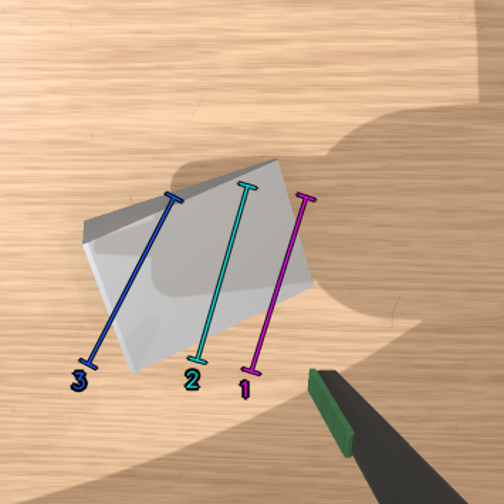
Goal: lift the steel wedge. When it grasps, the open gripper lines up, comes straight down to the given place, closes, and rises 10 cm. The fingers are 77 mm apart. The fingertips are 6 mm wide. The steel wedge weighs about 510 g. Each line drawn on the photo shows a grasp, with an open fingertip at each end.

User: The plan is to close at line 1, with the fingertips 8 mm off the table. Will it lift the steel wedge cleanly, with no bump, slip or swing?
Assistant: No.
